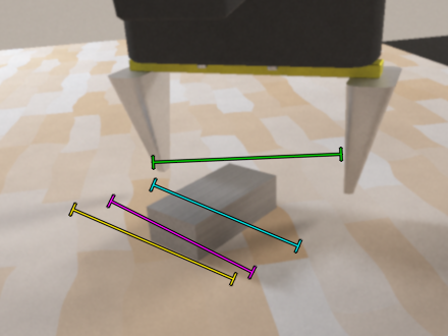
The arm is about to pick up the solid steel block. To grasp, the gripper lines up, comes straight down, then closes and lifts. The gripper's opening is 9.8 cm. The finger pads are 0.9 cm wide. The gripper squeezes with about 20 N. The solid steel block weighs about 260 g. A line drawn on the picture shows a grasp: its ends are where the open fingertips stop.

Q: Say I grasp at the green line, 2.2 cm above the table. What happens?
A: The fingers miss it, and close on air.
